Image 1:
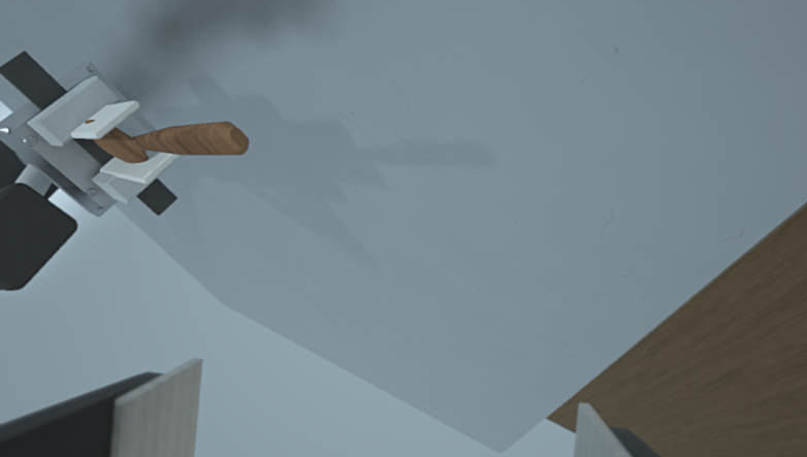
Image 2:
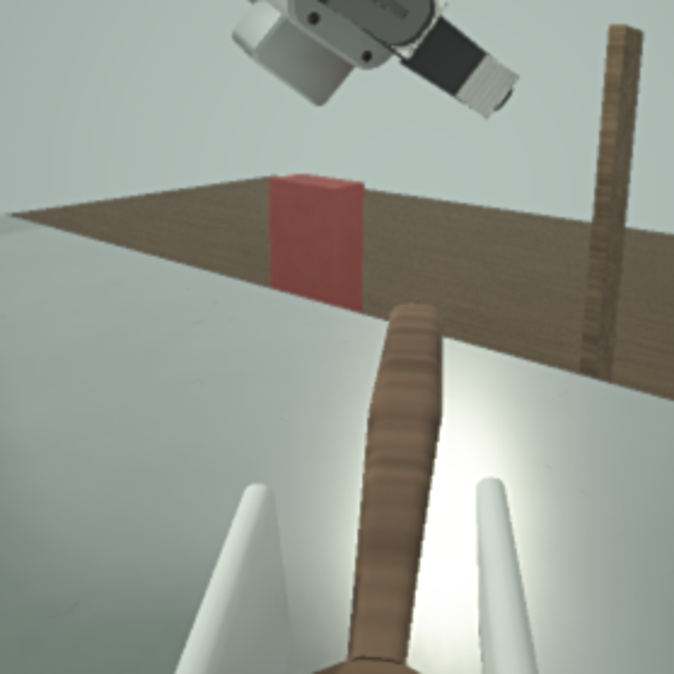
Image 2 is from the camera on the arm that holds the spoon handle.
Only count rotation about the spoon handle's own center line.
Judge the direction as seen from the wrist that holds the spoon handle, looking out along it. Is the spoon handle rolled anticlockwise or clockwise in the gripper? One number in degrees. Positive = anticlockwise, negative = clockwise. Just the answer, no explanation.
-5
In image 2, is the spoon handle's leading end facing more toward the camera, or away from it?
Away
